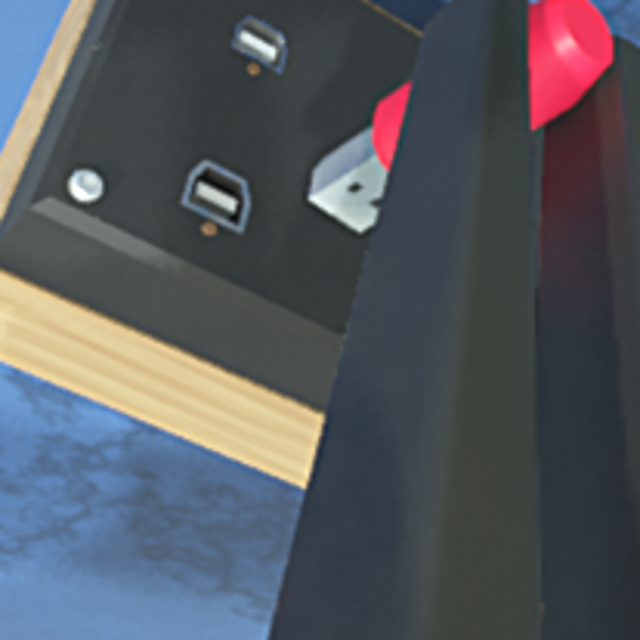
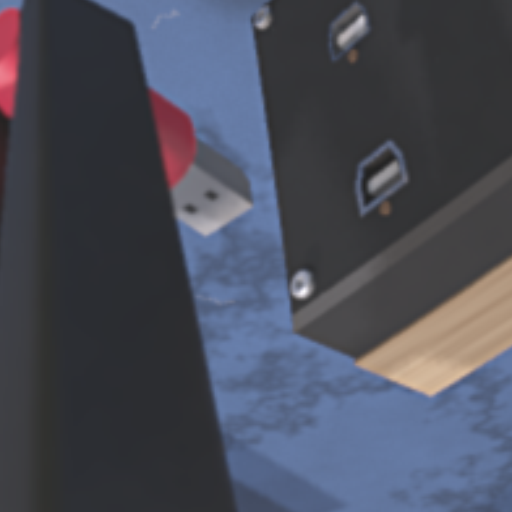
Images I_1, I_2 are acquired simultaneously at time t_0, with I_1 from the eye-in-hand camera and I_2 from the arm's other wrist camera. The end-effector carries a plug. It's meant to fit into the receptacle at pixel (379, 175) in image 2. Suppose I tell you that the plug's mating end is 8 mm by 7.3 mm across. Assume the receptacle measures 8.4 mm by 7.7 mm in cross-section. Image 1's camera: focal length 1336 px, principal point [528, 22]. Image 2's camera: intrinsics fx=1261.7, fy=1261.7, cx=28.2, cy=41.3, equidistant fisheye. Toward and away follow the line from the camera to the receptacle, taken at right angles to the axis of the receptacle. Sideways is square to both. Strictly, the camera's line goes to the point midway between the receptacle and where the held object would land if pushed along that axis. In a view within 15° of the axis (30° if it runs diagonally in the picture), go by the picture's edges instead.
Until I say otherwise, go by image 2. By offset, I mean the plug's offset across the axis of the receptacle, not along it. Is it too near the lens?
Yes
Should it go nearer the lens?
No
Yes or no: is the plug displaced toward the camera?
Yes
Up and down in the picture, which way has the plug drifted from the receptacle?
Down
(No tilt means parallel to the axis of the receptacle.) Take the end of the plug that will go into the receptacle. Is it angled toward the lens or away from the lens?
Away from the lens
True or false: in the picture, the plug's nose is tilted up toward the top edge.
False
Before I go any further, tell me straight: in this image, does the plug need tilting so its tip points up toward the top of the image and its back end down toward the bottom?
Yes
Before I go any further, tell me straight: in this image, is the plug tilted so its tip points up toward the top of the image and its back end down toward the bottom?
No
